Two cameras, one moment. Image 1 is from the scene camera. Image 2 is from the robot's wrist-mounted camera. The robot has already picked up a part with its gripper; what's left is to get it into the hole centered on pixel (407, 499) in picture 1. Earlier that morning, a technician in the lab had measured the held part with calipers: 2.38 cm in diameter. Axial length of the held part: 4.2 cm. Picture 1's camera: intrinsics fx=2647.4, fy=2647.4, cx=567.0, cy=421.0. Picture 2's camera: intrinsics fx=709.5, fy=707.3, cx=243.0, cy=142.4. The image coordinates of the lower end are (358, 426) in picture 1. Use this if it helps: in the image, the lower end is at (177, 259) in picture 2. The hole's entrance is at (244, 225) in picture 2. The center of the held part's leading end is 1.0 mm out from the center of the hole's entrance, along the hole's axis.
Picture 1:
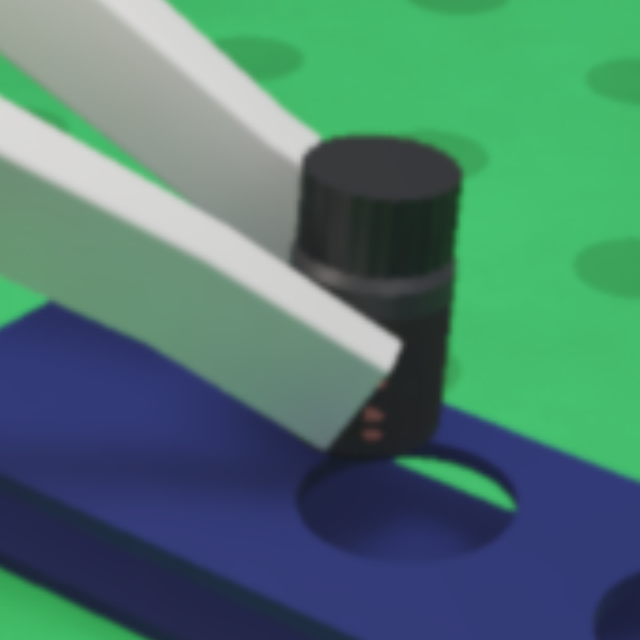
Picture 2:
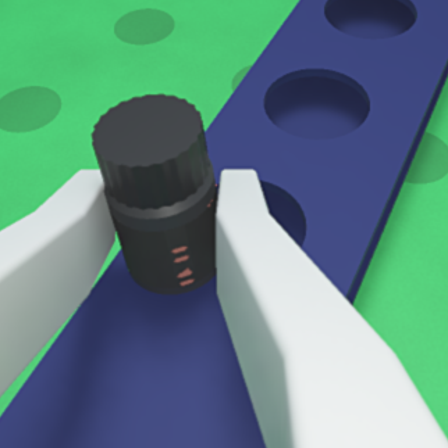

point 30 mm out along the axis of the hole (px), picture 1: (410, 314)
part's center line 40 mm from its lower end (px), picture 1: (382, 176)
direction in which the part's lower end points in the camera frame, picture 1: [-0.12, 0.87, 0.48]
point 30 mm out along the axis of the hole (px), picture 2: (240, 141)
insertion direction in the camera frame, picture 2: [0.03, 0.70, 0.71]
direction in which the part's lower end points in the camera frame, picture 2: [0.09, 0.74, 0.66]
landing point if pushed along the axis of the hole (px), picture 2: (178, 261)
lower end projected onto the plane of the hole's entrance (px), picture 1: (358, 432)
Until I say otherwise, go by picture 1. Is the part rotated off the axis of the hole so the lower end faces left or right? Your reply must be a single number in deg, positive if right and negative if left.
-4
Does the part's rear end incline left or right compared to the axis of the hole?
right
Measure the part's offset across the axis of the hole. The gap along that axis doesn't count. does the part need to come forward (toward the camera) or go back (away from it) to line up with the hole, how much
forward, 17.8 mm
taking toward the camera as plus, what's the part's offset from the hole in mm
-17.8 mm
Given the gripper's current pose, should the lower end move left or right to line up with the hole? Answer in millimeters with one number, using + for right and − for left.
7.2
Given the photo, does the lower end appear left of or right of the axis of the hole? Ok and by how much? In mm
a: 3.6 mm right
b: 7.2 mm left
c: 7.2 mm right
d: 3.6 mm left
b
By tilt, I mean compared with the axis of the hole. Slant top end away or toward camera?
toward
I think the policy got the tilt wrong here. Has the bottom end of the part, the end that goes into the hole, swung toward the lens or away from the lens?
toward
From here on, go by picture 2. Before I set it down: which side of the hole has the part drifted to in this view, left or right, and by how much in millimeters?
Left, 17.0 millimeters
